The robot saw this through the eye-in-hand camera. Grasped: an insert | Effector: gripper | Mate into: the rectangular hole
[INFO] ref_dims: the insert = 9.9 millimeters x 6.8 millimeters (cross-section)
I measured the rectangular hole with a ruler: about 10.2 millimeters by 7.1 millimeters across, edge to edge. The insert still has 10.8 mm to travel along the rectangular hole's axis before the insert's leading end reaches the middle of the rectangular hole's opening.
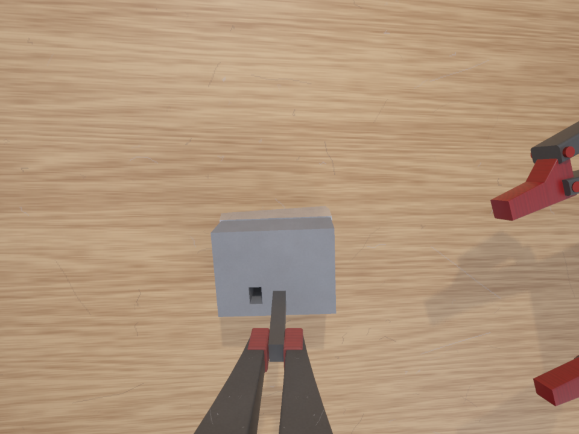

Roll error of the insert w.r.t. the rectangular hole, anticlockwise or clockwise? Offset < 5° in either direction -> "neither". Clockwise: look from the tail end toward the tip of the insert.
neither
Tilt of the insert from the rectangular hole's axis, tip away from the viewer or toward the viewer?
Toward
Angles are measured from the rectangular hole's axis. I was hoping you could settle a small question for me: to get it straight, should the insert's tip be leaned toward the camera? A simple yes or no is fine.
No
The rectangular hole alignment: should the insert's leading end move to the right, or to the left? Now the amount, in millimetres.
Left, 13.3 mm
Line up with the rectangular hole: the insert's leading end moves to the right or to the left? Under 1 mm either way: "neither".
Left
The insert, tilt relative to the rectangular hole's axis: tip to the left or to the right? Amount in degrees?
Left, 3°
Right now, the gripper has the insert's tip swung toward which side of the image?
Left
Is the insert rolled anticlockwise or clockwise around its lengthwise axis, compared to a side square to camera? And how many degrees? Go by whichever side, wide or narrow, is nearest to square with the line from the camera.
Anticlockwise, 4°
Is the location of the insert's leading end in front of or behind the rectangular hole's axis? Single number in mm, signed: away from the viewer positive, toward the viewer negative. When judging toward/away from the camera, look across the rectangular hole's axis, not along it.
-6.3
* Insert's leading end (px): [279, 298]
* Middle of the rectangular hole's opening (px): [255, 295]
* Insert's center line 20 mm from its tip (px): [278, 322]
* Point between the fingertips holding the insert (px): [277, 339]
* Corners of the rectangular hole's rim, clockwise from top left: [248, 287], [261, 287], [262, 304], [249, 304]
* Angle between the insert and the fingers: 7°
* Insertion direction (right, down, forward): [0.03, -0.22, 0.98]
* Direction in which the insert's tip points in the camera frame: [0.01, -0.40, 0.92]
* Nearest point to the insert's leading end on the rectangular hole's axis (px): [253, 304]
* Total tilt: 11°
